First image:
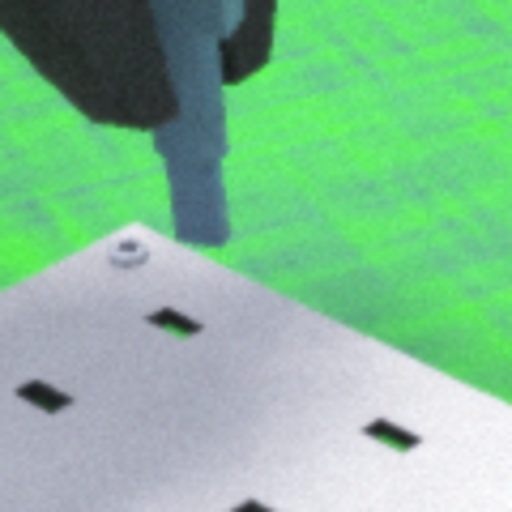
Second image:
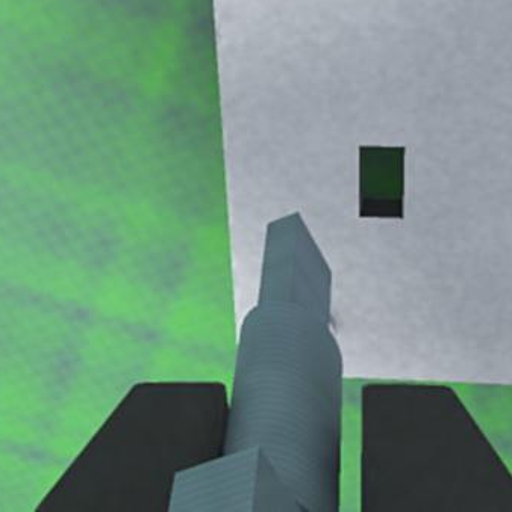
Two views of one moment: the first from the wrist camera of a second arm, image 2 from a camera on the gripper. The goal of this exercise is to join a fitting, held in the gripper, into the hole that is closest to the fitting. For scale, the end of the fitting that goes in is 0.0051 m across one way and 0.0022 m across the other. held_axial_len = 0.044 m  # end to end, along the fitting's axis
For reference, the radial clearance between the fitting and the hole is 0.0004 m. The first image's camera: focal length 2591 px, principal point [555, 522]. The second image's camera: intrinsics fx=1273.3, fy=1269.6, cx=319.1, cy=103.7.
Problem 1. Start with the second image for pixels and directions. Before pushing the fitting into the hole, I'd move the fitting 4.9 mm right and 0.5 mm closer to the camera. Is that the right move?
Not yet. Tilt the fitting's tail end 3° left and 4° farther from the camera, pivoting on its tip. Turn it 24° clockwise, as seen from its tail end. Then make that move, and push it straight in.
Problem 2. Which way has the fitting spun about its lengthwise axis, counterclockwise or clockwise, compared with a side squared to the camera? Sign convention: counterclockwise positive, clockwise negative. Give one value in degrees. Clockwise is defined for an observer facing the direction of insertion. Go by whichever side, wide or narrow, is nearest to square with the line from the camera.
29
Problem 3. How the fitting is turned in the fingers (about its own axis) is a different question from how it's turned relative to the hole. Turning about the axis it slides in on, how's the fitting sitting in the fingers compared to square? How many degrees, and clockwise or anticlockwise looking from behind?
24 degrees anticlockwise
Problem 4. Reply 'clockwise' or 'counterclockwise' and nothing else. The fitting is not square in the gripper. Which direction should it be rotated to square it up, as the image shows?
clockwise
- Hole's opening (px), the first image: [174, 323]
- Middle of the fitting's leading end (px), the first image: [203, 239]
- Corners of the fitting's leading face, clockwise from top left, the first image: [184, 229], [231, 237], [222, 249], [175, 241]
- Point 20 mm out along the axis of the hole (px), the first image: [151, 147]
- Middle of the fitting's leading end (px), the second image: [300, 245]
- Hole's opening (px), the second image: [381, 182]
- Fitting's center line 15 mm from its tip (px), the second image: [287, 401]
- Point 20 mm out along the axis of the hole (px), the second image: [367, 386]
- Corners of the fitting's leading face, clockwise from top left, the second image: [267, 221], [298, 209], [331, 269], [301, 280]
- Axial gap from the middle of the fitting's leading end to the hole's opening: 7.4 mm
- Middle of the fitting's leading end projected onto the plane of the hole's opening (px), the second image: [310, 180]
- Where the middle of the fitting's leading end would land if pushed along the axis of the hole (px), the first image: [211, 302]
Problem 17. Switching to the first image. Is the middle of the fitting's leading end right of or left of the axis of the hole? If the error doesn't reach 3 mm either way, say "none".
Right
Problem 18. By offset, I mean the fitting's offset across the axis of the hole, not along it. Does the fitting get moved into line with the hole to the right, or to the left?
left
